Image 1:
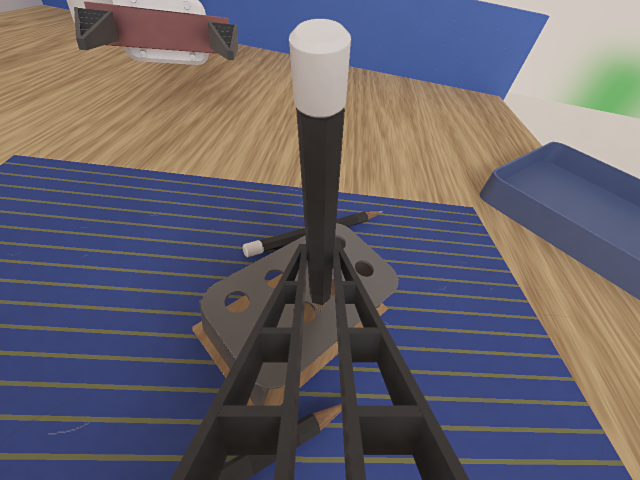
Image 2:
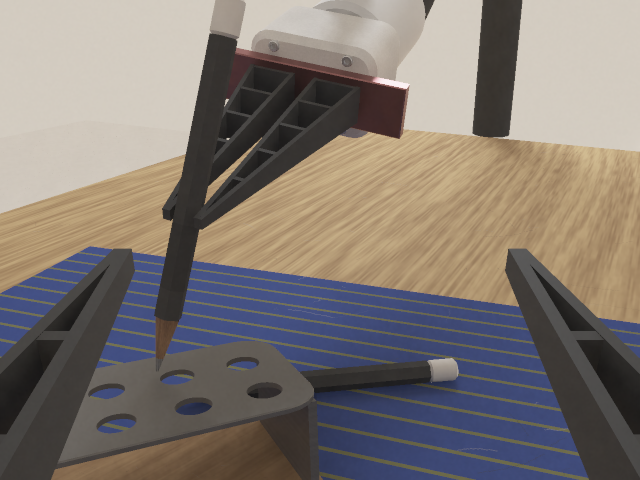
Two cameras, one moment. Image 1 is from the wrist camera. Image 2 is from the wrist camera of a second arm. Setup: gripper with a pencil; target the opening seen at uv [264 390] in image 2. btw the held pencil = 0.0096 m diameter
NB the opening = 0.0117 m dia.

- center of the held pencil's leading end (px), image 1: (319, 310)
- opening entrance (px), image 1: (237, 301)
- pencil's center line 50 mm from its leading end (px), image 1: (319, 263)
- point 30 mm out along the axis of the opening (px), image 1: (238, 265)
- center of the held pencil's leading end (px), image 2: (156, 370)
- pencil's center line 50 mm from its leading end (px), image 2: (184, 230)
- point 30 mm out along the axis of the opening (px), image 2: (259, 302)
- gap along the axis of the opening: 1.5 mm
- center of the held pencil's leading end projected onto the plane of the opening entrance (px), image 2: (157, 375)
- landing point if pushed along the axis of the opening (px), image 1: (319, 312)
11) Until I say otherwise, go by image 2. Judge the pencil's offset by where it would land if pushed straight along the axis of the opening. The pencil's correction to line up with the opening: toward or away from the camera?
Toward
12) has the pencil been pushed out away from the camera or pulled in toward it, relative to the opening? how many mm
pushed out away from the camera, 20.8 mm
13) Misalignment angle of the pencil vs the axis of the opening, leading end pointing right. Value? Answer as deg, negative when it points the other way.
-15.4
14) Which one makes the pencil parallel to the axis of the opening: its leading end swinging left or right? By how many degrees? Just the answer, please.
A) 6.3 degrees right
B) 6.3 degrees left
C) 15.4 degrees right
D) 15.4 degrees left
C
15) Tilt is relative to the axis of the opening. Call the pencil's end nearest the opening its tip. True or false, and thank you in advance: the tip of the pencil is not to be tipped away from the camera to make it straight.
False
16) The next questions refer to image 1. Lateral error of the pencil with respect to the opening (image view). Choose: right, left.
Right
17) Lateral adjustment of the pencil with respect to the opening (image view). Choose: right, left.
Left
